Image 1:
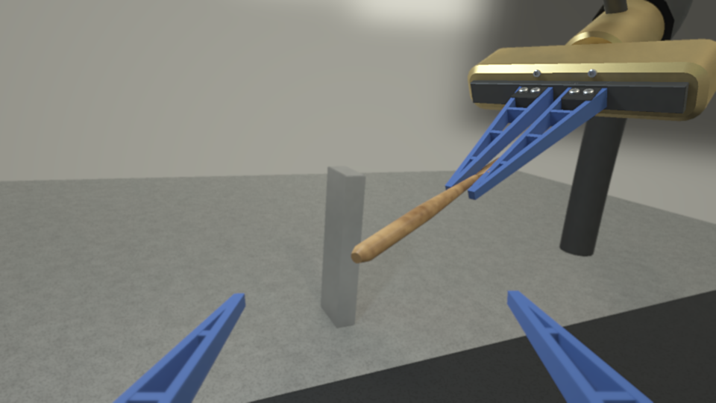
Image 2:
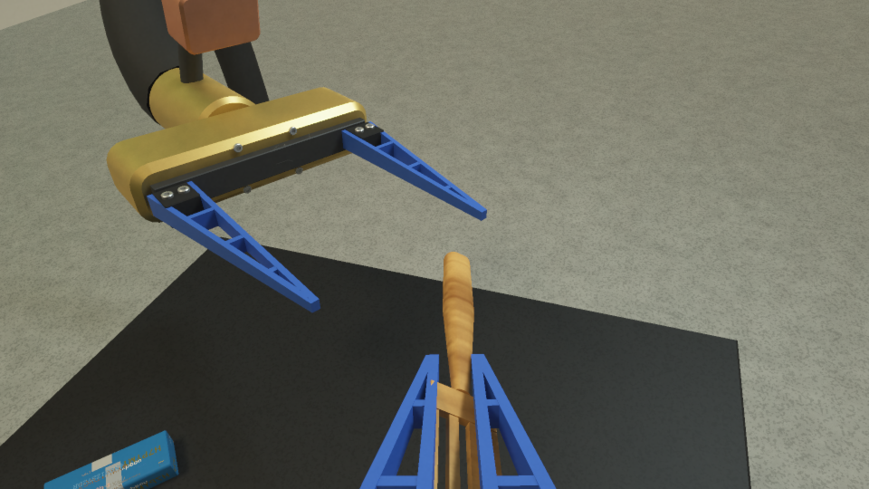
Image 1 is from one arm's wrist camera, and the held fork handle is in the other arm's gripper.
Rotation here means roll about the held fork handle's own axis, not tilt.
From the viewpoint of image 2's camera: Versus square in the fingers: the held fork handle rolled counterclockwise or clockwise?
clockwise
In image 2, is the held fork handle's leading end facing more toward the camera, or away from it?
away
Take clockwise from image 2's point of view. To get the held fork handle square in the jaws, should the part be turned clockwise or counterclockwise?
counterclockwise
